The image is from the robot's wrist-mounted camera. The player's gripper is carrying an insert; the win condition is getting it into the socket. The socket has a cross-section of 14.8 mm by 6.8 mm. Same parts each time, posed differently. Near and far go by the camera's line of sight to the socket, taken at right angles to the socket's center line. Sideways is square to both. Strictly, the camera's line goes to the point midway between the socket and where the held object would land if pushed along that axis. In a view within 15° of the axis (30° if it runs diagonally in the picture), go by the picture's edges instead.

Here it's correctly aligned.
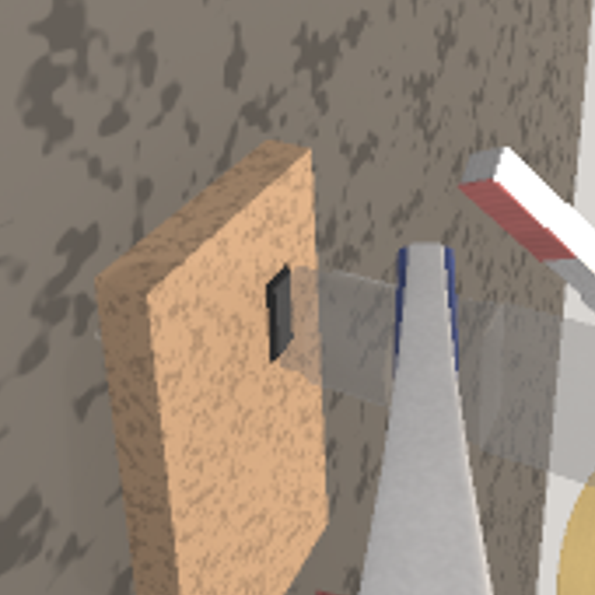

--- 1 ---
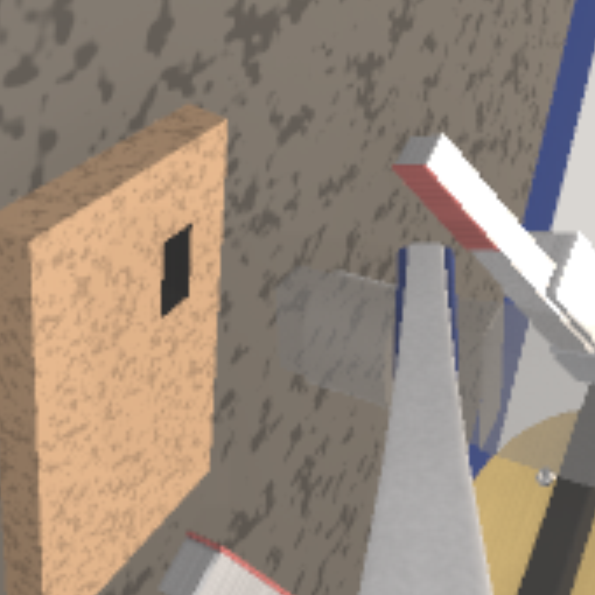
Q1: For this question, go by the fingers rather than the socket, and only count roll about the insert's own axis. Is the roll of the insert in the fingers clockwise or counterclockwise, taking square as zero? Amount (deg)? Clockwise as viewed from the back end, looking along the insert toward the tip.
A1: 1° clockwise
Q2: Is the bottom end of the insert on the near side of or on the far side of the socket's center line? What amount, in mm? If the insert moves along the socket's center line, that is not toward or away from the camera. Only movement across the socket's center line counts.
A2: 1.1 mm to the far side

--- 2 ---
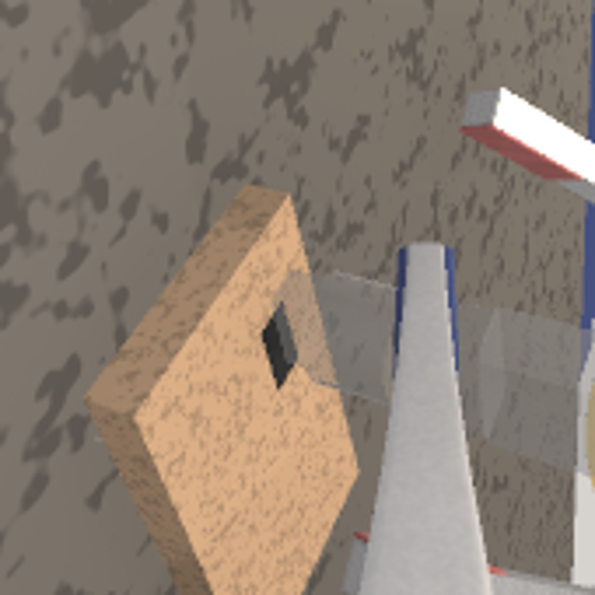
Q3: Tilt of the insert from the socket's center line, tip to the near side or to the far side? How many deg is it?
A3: 0°
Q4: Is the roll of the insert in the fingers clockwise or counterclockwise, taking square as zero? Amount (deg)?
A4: 14° counterclockwise
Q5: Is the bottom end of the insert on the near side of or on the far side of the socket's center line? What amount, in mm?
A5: 7.5 mm to the near side

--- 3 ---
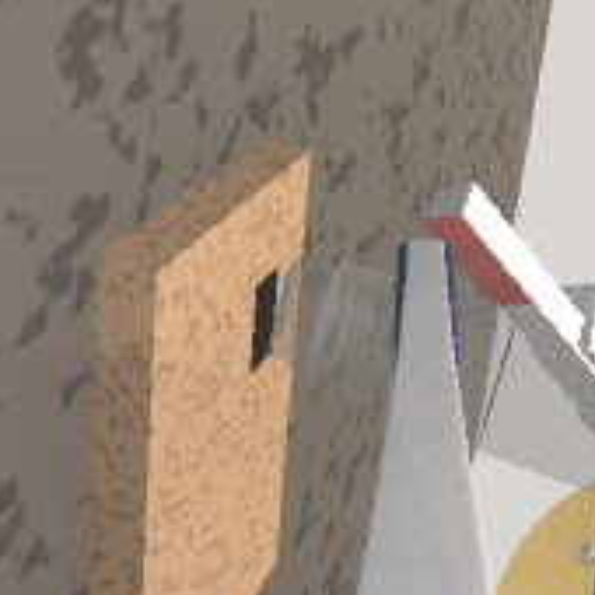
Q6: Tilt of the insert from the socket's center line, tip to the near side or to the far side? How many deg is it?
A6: 11° to the near side
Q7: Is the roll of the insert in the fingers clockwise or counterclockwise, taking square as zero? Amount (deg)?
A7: 5° clockwise

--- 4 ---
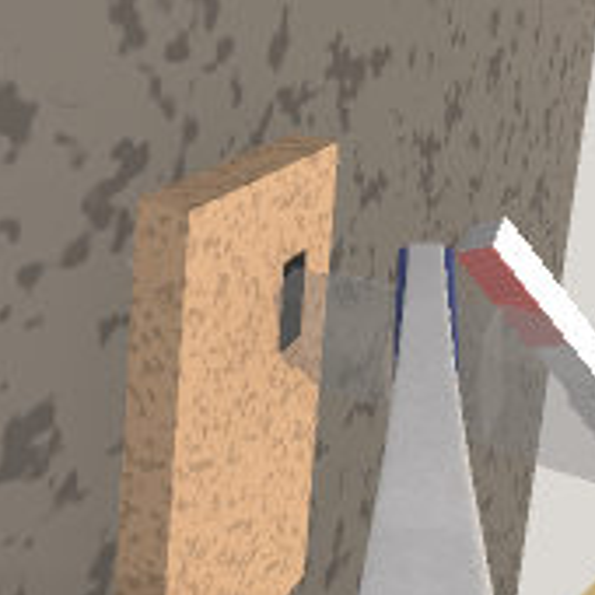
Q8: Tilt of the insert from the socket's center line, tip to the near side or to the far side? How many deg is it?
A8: 0°
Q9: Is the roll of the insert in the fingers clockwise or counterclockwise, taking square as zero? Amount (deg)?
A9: 7° counterclockwise
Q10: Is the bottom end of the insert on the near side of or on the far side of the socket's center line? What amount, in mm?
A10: 0.4 mm to the near side

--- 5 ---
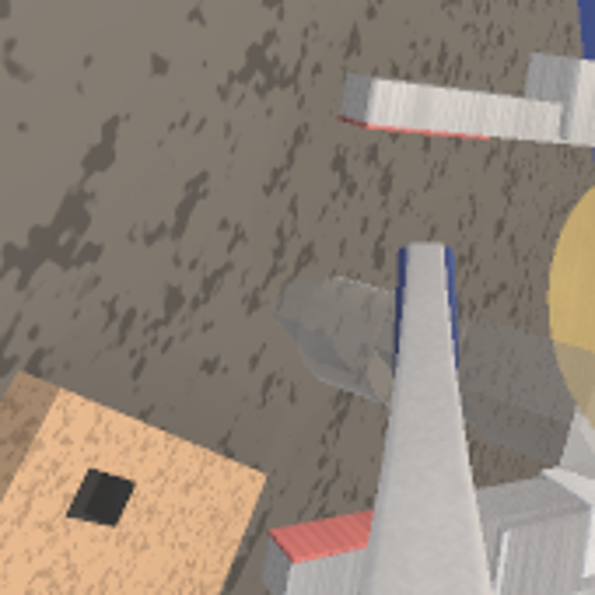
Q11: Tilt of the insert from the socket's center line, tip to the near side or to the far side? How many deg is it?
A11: 11° to the far side
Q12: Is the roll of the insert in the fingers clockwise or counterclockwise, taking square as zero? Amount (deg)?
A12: 29° counterclockwise

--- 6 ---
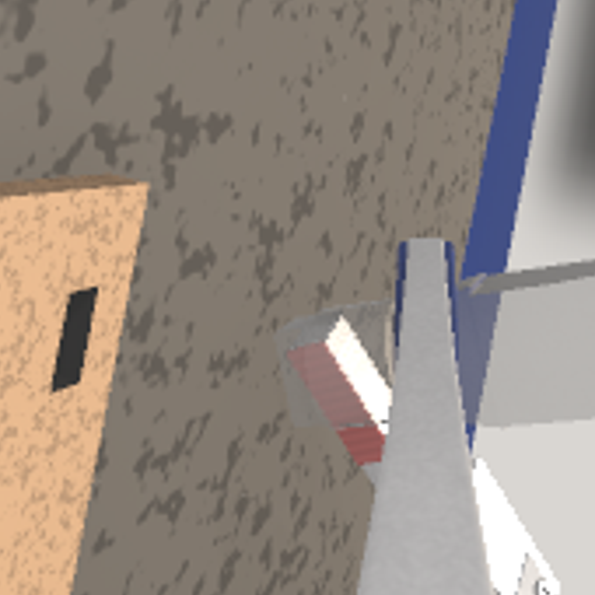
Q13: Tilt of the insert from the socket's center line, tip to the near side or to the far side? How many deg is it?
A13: 11° to the far side
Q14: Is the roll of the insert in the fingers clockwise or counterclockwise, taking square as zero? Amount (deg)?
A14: 18° clockwise
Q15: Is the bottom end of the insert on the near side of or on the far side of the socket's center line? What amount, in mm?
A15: 12.6 mm to the far side
